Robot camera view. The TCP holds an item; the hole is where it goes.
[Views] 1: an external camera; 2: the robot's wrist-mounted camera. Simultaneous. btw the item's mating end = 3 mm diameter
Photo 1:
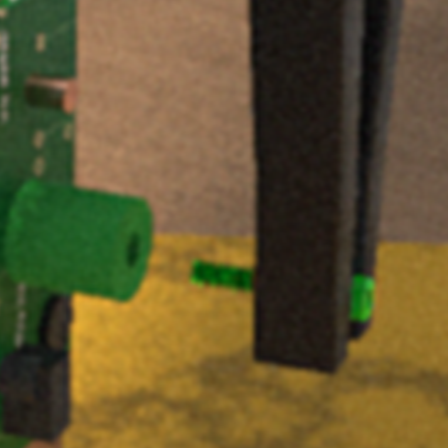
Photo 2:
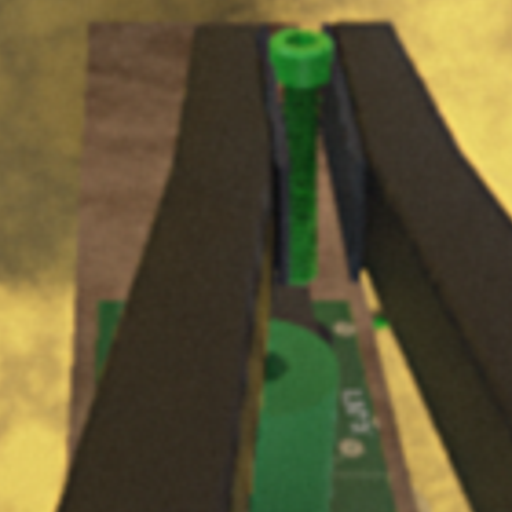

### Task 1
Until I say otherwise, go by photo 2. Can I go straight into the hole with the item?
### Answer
Not yet. Tilt the item's back end 3° to the right, pivoting on its tip. Shift the item 0.25 cm to the left. Then push it straight in.
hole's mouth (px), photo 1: [133, 250]
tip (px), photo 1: [194, 270]
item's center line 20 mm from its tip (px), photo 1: [364, 298]
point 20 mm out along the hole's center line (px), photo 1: [295, 279]
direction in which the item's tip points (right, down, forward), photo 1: [-0.94, -0.12, 0.33]
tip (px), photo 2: [299, 273]
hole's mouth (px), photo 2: [262, 365]
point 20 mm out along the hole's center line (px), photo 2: [274, 148]
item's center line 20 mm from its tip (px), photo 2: [300, 47]
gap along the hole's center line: 0.86 cm
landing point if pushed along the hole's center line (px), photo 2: [293, 364]
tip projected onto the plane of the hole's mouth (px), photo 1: [124, 258]
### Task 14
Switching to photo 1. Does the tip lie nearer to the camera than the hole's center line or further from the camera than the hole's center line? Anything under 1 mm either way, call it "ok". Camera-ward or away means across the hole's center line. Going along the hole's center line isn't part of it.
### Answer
nearer
